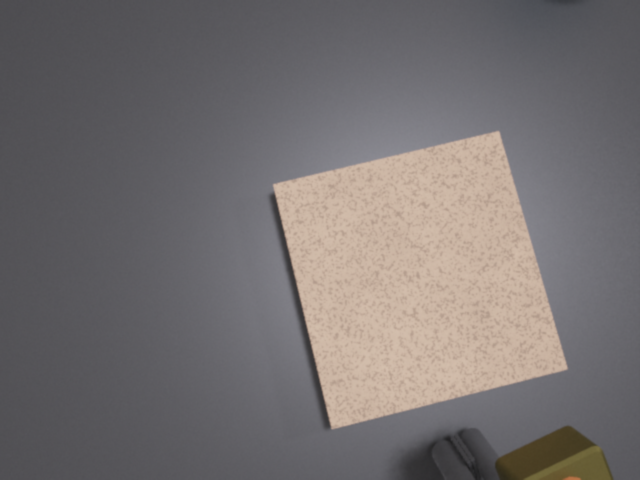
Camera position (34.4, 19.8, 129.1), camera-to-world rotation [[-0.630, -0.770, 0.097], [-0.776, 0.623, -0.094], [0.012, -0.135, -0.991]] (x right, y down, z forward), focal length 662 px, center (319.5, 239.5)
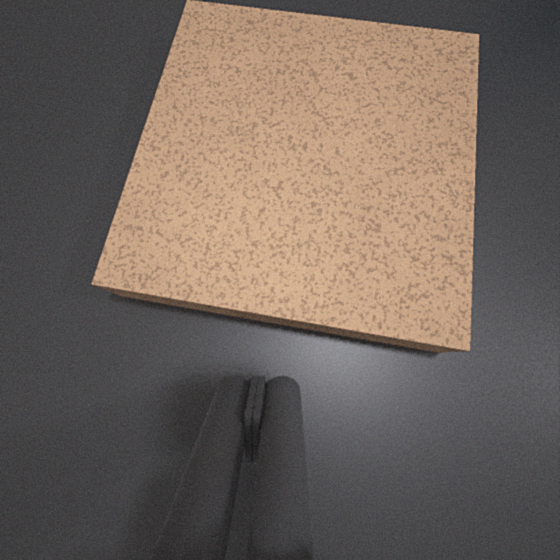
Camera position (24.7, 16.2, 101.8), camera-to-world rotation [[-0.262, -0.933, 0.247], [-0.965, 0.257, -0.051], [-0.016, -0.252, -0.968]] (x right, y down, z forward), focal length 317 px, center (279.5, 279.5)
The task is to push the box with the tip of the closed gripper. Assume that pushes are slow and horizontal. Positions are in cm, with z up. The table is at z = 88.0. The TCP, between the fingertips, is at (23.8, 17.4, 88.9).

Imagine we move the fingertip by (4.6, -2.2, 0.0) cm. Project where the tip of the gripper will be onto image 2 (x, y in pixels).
(283, 270)

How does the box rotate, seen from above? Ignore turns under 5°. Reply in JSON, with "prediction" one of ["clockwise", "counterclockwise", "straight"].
{"prediction": "straight"}

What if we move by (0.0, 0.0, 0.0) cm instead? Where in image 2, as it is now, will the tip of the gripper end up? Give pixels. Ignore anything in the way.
(258, 395)

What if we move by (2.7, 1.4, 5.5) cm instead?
(155, 319)
